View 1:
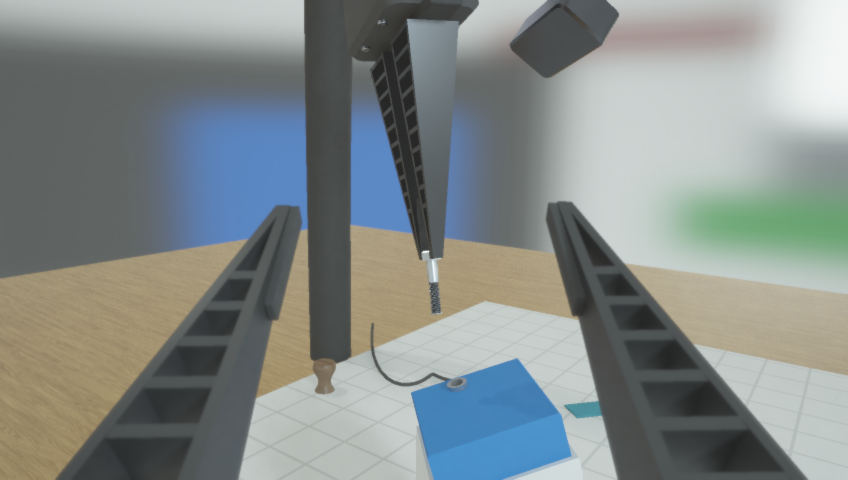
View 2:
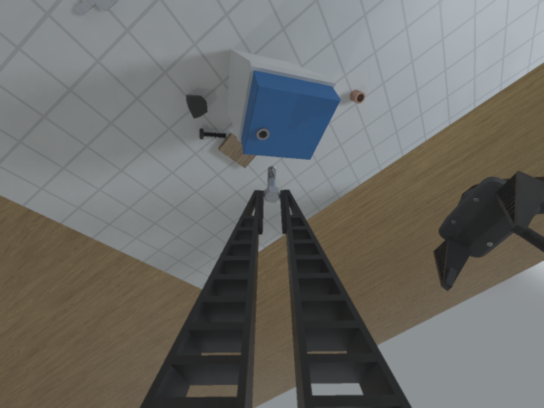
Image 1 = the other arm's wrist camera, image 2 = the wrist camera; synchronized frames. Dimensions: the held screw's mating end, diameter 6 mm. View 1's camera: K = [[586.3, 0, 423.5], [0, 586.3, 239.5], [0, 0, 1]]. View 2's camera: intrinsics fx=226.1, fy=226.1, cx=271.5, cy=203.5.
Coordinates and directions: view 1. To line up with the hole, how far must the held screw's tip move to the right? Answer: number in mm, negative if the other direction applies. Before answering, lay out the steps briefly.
Leading end at (436, 313), hole at (456, 382)
Gap along the axis ≈ 40.8 mm
Pushed straight in, it lands at (456, 382)
Its miss has a component of 0.4 px to the left
Scale that way ≈ 1.85 px/mm
Offset = 0.4 / 1.85 = 0.2 mm
=> 0.2
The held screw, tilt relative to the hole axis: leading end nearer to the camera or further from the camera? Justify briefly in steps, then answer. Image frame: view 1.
If it were straight, the held screw would be seen about 71° from end-on
It's seen about 85° from end-on
Its rear end leans 85 - 71 = 14° further from the camera, so its leading end points nearer to the camera
=> nearer
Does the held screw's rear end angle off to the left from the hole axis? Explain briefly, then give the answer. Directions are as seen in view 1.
Leading end at (436, 313)
20 mm back along its center line: (432, 275)
If it were straight, that would be at (426, 278)
The difference has a component of 6.9 px to the right
At about 1.91 px/mm, that's 6.9 / 1.91 = 3.6 mm
Its rear end leans asin(3.6 / 20) = 10° that way, so its leading end points to the left
=> no
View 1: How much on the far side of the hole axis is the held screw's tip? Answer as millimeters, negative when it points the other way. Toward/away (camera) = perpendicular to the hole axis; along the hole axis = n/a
-0.1
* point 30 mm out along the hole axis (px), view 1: (442, 332)
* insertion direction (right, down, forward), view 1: [0.27, 0.94, 0.21]
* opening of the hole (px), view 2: (263, 134)
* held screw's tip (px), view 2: (271, 169)
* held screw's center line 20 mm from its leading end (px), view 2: (271, 184)
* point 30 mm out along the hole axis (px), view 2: (269, 158)
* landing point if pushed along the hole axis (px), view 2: (263, 134)
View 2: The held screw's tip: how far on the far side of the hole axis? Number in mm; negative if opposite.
0.2
